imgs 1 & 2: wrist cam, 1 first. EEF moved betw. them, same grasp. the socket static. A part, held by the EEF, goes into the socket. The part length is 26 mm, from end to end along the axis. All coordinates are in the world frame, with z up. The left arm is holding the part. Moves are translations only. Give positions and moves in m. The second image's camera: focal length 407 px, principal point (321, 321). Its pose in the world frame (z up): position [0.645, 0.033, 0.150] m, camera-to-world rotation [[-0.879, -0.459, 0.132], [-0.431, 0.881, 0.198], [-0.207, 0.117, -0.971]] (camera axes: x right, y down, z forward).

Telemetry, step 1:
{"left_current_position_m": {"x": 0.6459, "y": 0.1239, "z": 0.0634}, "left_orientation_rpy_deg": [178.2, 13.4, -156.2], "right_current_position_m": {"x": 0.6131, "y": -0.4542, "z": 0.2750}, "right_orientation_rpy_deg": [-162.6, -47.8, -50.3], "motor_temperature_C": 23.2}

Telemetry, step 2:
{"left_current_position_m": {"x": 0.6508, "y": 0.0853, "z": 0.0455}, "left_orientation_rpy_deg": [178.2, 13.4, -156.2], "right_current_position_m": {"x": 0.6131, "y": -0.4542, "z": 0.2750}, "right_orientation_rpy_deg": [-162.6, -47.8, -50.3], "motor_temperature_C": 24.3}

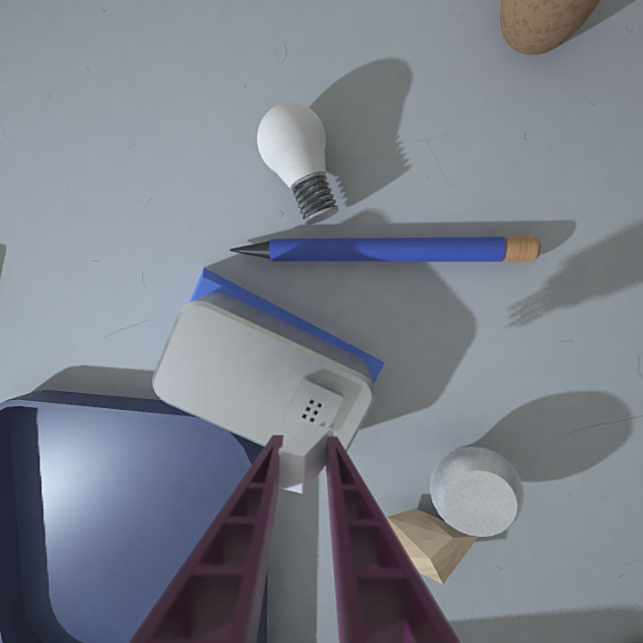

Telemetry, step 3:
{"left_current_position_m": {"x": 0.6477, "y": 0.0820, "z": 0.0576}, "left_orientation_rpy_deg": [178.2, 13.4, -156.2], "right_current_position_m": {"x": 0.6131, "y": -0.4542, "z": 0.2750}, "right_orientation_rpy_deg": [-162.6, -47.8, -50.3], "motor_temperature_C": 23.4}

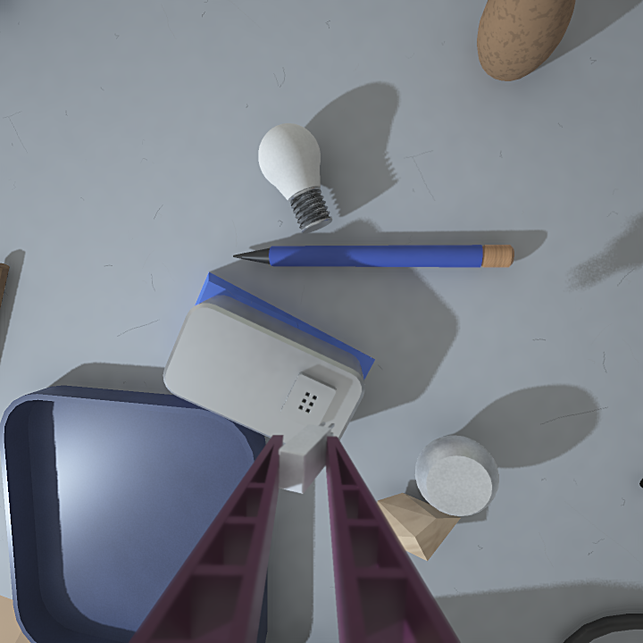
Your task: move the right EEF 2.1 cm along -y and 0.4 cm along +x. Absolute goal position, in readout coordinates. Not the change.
{"x": 0.6171, "y": -0.4752, "z": 0.2750}
